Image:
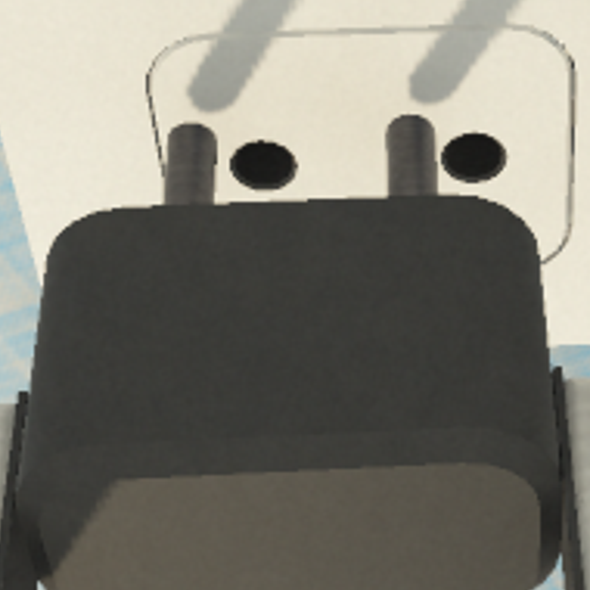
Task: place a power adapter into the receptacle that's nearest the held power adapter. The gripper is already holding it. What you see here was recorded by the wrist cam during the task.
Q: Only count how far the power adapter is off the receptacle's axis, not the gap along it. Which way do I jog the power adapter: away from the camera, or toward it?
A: away
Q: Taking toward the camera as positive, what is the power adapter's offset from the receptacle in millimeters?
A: 5 mm
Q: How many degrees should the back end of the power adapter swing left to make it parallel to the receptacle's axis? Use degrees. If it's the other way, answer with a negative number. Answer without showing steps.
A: 0
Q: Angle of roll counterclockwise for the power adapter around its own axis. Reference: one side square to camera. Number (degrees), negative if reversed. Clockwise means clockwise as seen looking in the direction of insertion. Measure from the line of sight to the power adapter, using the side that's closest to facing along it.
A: 6
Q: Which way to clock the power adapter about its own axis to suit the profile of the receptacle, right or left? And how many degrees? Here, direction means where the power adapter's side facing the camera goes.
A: 0°
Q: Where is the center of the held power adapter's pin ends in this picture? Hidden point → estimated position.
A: [301, 133]
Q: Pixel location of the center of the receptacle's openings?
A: [369, 162]
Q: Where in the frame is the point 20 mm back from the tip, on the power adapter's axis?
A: [299, 296]
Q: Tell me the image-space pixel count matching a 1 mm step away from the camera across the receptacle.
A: 8.4
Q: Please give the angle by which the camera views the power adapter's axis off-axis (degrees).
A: 41°
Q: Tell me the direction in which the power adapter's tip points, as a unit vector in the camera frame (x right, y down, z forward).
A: [-0.08, -0.77, 0.63]
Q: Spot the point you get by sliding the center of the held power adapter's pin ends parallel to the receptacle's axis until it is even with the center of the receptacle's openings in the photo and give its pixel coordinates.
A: [302, 119]
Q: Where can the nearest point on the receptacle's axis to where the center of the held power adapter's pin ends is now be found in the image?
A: [369, 176]
